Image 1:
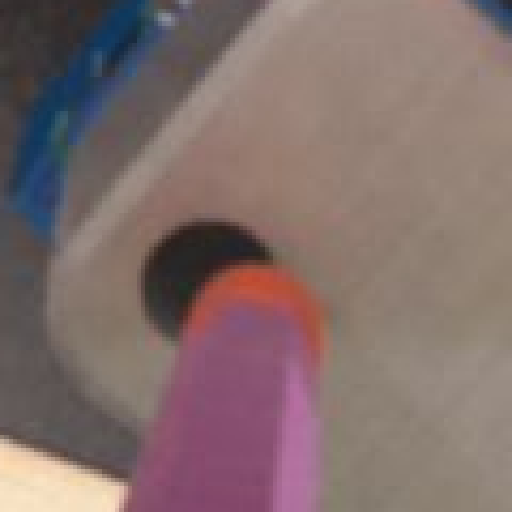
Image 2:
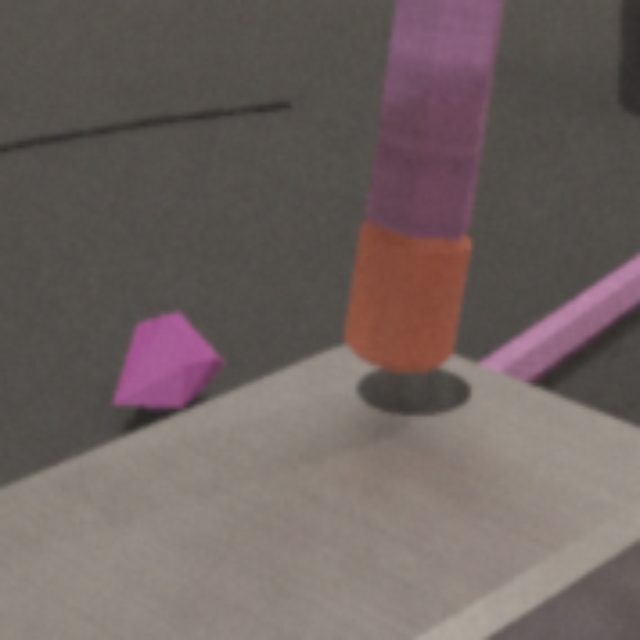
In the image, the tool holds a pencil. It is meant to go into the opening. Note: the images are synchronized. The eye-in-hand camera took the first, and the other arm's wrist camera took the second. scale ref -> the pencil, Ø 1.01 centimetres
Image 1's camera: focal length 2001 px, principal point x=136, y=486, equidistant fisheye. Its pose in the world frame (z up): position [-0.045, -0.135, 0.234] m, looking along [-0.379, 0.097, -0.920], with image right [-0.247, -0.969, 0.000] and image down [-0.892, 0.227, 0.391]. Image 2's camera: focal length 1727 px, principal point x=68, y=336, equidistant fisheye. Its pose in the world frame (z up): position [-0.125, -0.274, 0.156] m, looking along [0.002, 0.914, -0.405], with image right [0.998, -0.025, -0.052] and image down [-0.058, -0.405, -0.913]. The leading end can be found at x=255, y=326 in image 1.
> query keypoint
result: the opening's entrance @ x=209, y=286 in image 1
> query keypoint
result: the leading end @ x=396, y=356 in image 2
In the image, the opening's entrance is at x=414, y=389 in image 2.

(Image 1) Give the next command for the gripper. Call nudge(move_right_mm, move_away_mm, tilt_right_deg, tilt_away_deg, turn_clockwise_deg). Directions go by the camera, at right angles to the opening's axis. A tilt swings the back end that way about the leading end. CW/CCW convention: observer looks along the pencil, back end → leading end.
nudge(-3.1, -2.1, 4, 8, 0)
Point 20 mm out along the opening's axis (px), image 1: x=219, y=373
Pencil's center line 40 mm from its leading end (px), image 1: x=228, y=461
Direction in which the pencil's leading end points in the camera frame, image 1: [0.10, -0.27, 0.96]
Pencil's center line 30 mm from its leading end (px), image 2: x=446, y=33
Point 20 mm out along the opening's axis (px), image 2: x=419, y=188
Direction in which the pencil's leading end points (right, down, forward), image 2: [-0.09, 0.93, 0.34]
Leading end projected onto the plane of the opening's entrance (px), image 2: x=394, y=404
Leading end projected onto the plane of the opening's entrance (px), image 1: x=252, y=306
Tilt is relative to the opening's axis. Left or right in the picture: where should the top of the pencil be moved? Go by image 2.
Left
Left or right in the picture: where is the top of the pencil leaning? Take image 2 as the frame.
Right
